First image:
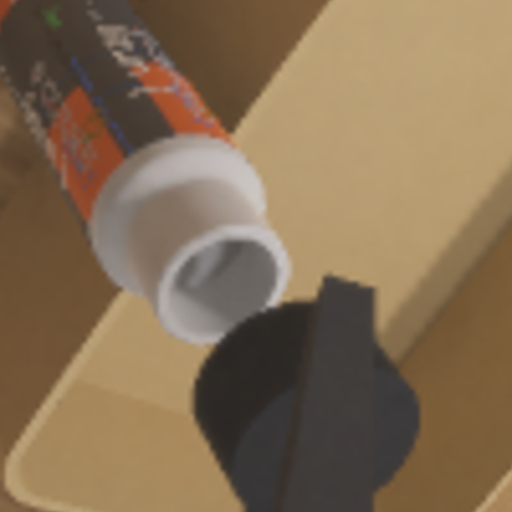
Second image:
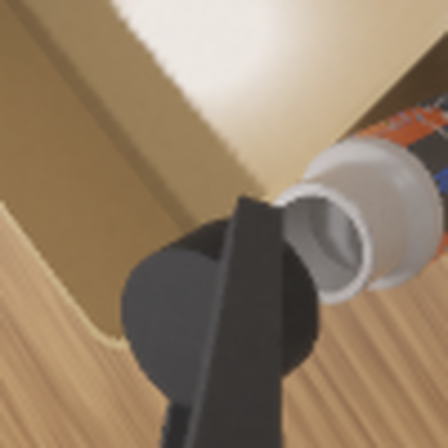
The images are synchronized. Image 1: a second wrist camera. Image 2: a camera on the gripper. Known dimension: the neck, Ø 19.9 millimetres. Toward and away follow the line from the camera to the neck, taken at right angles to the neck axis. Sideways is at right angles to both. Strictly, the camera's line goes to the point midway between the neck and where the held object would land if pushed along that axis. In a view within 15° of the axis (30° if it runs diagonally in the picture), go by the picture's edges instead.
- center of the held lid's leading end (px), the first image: (283, 378)
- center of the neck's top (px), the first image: (223, 287)
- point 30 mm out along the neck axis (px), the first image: (319, 429)
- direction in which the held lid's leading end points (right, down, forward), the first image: [-0.48, -0.52, 0.71]
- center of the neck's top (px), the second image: (317, 244)
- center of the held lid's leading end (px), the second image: (247, 298)
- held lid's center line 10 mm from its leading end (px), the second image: (208, 324)
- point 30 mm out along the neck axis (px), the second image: (207, 311)
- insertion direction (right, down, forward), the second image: [0.47, -0.23, 0.85]
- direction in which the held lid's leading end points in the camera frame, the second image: [0.45, -0.25, 0.86]
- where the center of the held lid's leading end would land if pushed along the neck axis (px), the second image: (320, 252)
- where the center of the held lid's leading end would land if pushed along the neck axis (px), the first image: (219, 282)
